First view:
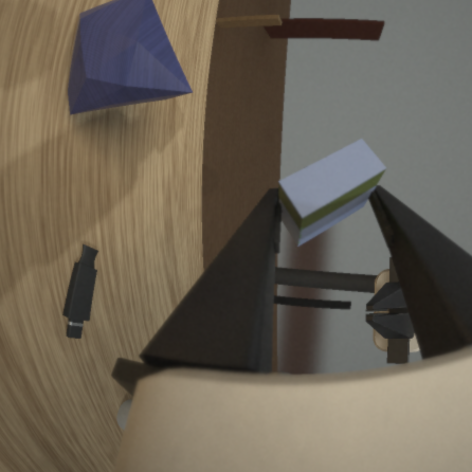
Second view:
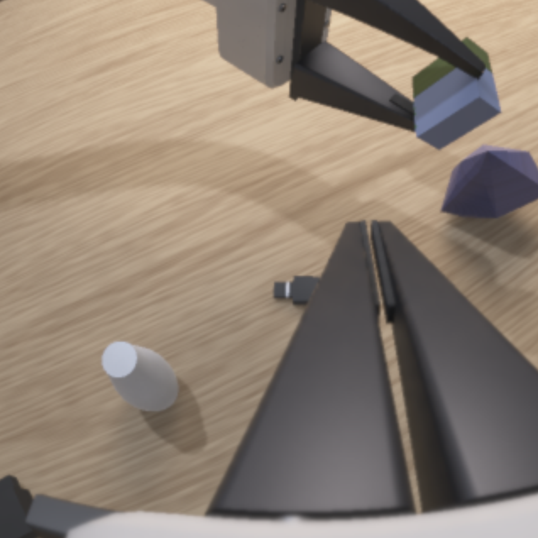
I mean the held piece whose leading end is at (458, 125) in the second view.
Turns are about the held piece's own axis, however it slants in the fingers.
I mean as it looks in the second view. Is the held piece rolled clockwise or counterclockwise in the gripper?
Clockwise

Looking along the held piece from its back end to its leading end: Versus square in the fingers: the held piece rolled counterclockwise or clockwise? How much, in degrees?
30° counterclockwise
